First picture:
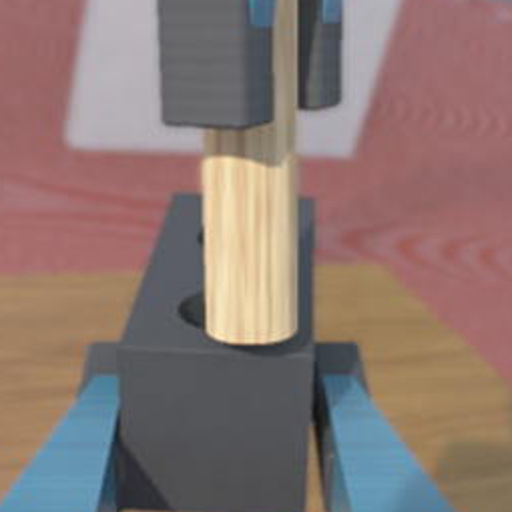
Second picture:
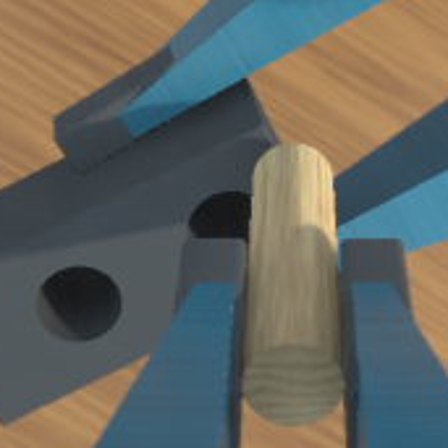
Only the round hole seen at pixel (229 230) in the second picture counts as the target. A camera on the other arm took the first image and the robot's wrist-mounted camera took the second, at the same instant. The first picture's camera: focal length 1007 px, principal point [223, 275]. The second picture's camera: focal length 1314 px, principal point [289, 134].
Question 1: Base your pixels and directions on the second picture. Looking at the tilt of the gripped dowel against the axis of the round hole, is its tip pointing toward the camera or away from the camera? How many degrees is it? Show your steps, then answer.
Tip at [292, 178]
30 mm back along its center line: [293, 292]
If it were straight, that would be at [328, 268]
The difference has a component of 14.2 px away from the camera
At about 7.05 px/mm, that's 14.2 / 7.05 = 2.0 mm
Its back end leans asin(2.0 / 30) = 4° that way, so its tip points toward the camera
So: toward, 4°

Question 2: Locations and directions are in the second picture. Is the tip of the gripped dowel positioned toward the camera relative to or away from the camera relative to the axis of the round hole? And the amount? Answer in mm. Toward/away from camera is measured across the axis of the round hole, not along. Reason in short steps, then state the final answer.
The second picture: tip at [292, 178], round hole at [229, 230]
The first picture: tip at [251, 328], round hole at [223, 309]
Let g be the gap along the axis, d the offset away from the second picture's camera, and s the offset to the right in the second picture
s ≈ 11.2 mm
In the second picture it looks -5.1 mm out along the axis: 0.43 g + 0.9 d - 0.06 s = -5.1
In the first picture it looks -2.5 mm out along the axis: 0.89 g + 0.12 d - 0.45 s = -2.5
Solving: g = 3.8 mm, d = -6.7 mm
So: toward, 6.7 mm

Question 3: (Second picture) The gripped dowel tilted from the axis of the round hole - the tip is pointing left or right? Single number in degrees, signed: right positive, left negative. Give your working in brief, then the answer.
Tip at [292, 178]
30 mm back along its center line: [293, 292]
If it were straight, that would be at [328, 268]
The difference has a component of 40.4 px left
At about 7.96 px/mm, that's 40.4 / 7.96 = 5.1 mm
Its back end leans asin(5.1 / 30) = 10° that way, so its tip points right
So: 10
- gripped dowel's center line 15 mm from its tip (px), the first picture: [250, 215]
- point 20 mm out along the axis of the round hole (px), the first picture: [223, 176]
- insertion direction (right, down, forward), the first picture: [0.00, 0.90, 0.43]
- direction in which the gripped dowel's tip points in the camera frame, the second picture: [0.00, -0.45, 0.89]
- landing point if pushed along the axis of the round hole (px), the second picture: [289, 168]
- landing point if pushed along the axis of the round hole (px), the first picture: [251, 354]
